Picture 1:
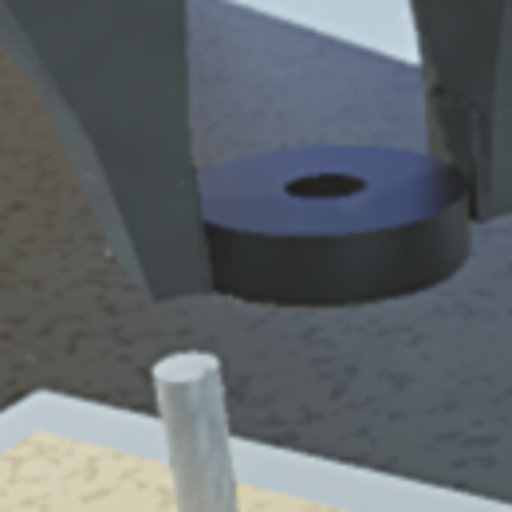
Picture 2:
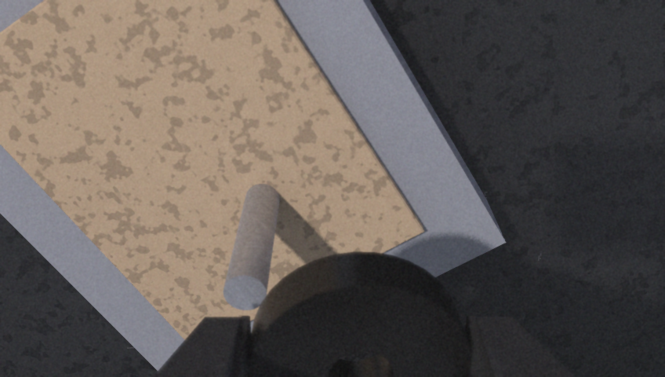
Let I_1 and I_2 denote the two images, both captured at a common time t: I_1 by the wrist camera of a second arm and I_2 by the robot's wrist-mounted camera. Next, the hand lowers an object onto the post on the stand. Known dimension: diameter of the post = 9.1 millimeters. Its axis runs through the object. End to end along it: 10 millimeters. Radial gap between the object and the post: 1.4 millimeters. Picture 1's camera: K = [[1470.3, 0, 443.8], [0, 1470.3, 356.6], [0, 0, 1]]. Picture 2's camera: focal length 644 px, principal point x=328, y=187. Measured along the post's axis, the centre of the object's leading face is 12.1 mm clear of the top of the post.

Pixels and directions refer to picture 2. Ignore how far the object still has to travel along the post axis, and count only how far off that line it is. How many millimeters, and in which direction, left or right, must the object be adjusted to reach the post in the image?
23.0 mm, left
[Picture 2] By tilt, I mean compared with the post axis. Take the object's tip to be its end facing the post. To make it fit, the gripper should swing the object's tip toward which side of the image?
Right
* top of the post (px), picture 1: x=186, y=367
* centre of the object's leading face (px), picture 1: x=329, y=255
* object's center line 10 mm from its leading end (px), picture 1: x=325, y=189
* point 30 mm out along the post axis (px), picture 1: x=154, y=166
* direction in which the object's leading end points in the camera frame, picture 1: [0.02, 0.91, 0.42]
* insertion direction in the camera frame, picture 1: [0.06, 0.90, 0.44]
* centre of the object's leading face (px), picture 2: x=355, y=338
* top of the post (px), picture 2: x=244, y=293
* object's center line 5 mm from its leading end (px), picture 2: x=358, y=355
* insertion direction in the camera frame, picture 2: [0.00, -0.47, 0.89]
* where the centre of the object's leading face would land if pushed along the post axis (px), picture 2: x=353, y=299
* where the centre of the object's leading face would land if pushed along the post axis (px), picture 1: x=337, y=331
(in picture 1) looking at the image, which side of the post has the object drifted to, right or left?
right
